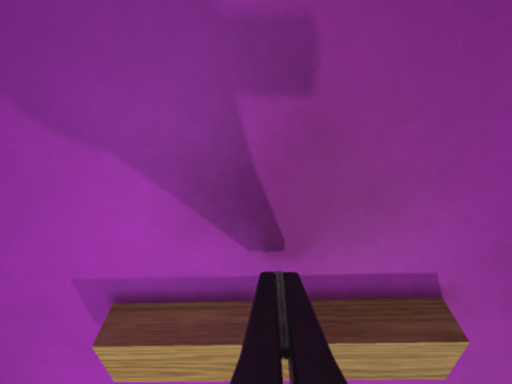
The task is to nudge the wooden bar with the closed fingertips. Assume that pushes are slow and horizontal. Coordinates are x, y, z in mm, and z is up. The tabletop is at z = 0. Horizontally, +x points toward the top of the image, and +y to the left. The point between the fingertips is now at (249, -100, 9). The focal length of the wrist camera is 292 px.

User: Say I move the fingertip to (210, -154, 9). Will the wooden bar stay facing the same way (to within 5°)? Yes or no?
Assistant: No

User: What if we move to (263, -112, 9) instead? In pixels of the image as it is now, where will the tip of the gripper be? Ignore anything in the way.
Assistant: (309, 252)
